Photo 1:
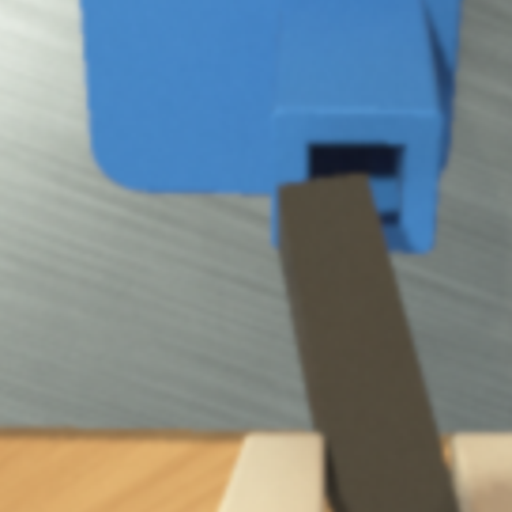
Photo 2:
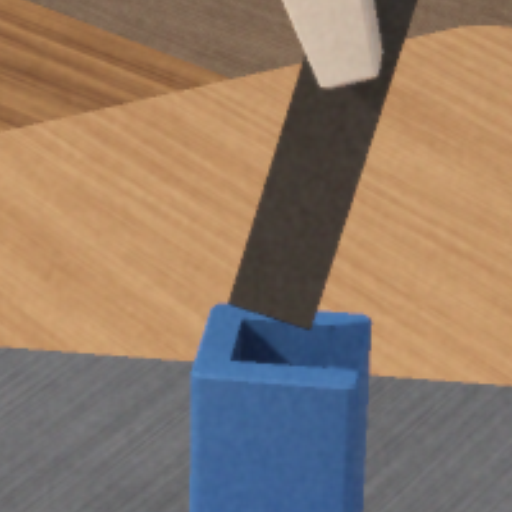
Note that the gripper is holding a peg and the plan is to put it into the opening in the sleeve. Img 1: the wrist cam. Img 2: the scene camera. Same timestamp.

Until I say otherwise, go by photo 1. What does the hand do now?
Swing the peg's back end 10.1 degrees left and 15.1 degrees toward the camera, pivoting on its leading end. Shift the peg 3.9 mm right and 1.2 mm away from the camera. Then slide it straight in.

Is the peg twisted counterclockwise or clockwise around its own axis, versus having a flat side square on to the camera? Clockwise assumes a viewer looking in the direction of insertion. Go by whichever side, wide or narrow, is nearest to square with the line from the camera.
clockwise
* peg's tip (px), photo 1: (320, 207)
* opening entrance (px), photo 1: (355, 184)
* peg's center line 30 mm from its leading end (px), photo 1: (377, 451)
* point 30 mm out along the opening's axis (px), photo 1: (361, 360)
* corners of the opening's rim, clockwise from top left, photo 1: (307, 141), (406, 143), (401, 226), (306, 224)
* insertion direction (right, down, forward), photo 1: [0.00, -0.46, 0.89]
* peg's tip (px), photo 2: (271, 306)
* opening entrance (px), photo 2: (283, 343)
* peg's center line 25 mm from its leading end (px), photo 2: (338, 97)
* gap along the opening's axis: 6.4 mm
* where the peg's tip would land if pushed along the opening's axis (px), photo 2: (270, 357)
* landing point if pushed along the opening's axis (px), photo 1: (320, 176)

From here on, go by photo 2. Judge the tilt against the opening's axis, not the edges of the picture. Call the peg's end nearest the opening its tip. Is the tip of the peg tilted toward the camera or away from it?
toward
